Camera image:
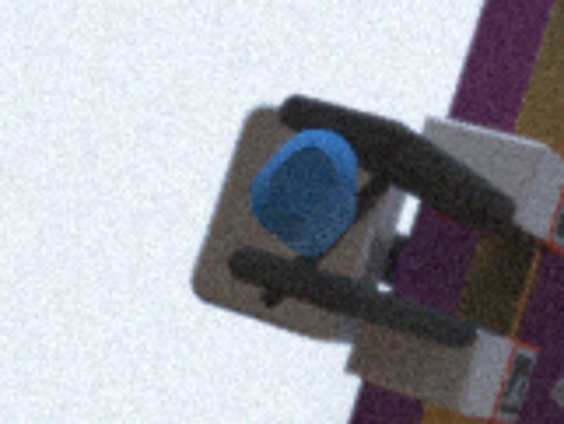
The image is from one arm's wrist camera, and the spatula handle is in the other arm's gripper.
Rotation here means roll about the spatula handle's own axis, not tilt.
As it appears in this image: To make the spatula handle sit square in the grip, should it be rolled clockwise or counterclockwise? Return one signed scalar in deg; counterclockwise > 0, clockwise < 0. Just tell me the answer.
26
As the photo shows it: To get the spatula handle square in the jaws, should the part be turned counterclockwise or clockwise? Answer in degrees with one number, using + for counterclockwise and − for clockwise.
26
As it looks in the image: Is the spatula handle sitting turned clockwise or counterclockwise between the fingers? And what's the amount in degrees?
26° clockwise
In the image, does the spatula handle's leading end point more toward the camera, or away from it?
toward
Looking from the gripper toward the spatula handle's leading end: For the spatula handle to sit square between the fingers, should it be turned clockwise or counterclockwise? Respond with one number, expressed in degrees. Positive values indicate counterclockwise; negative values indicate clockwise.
-26
